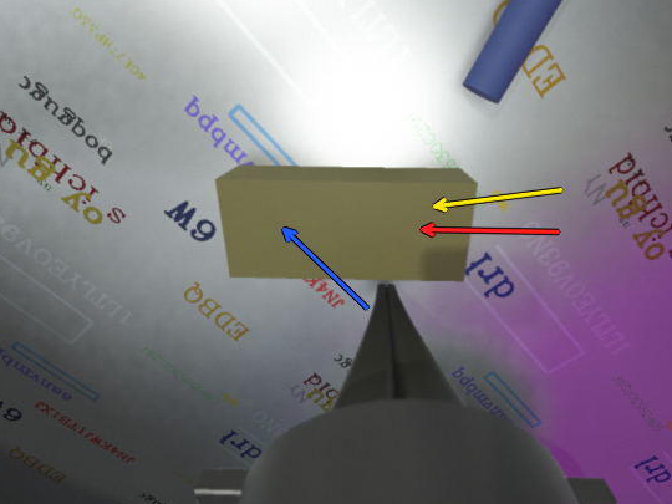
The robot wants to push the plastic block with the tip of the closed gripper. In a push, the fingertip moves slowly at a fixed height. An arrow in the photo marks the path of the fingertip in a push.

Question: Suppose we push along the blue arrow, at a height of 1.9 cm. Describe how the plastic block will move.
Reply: It slides, and turns clockwise by about 30° (seen from above).
